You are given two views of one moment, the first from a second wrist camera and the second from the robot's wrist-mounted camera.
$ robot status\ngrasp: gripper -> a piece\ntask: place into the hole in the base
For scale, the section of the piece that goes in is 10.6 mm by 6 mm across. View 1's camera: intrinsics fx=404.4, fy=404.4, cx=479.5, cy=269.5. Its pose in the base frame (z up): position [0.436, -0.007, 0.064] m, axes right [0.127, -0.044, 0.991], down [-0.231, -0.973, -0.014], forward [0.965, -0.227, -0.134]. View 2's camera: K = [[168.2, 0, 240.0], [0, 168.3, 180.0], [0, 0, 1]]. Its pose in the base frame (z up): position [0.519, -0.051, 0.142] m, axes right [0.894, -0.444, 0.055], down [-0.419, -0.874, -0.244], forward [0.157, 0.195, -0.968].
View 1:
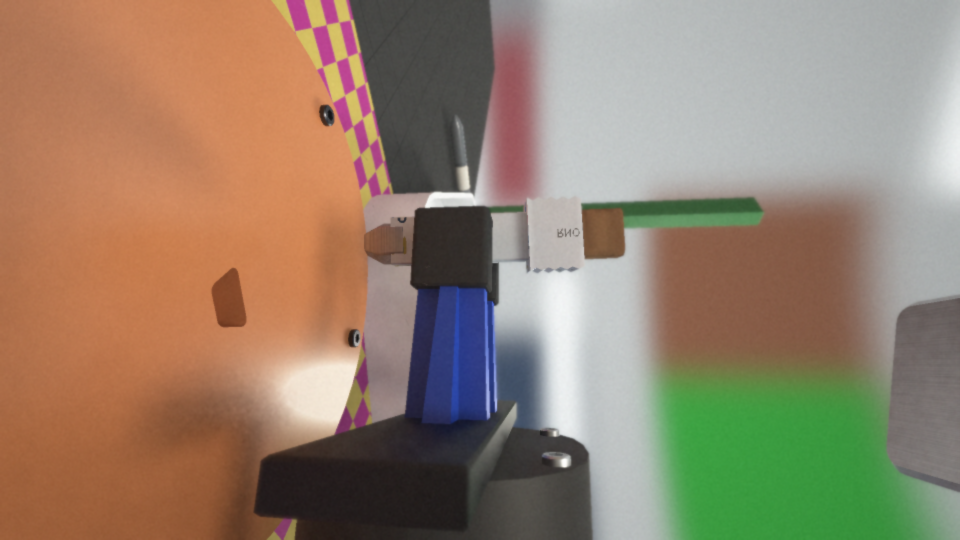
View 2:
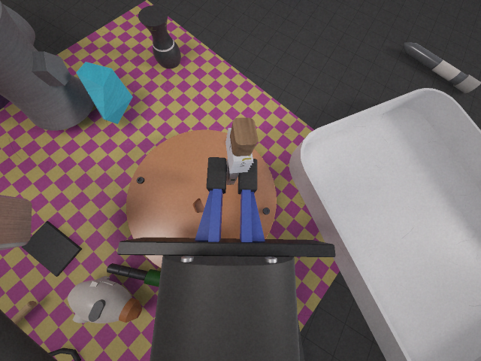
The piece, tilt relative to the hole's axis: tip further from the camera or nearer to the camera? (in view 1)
nearer
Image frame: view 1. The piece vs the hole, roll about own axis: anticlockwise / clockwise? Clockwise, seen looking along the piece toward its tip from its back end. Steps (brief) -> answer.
Across its tip, its midline runs from [366, 231] to [366, 254]
Matched to the hole, that would run from [364, 231] to [367, 254]
So it's rolled about 19° clockwise
Answer: clockwise
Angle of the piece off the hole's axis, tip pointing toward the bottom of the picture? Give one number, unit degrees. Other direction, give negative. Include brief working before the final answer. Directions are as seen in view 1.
Tip at [366, 243]
50 mm back along its center line: [567, 235]
If it were straight, that would be at [571, 238]
The difference has a component of 4.4 px toward the top of the picture
At about 4.17 px/mm, that's 4.4 / 4.17 = 1.1 mm
Its back end leans asin(1.1 / 50) = 1° that way, so its tip points toward the bottom of the picture
Answer: 1
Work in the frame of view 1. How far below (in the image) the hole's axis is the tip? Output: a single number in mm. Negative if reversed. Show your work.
Tip at [366, 243], hole at [229, 301]
Gap along the axis ≈ 15.5 mm
Pushed straight in, it lands at [307, 244]
Its miss has a component of 54.2 px toward the top of the picture
Scale that way ≈ 4.53 px/mm
Offset = 54.2 / 4.53 = 12.0 mm
Answer: -12.0
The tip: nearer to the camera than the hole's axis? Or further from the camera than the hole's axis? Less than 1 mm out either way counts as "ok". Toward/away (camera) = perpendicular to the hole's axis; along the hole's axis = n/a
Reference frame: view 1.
further
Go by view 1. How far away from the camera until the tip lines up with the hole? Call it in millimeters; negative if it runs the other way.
-27.0
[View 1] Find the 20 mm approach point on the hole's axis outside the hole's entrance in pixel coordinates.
[329, 300]
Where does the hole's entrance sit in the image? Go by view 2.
[198, 206]
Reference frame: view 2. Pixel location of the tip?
[228, 179]
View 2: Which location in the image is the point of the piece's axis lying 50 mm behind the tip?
[239, 146]
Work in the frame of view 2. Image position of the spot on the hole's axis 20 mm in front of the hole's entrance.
[192, 203]
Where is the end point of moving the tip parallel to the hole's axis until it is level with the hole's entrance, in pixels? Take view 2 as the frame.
[228, 184]
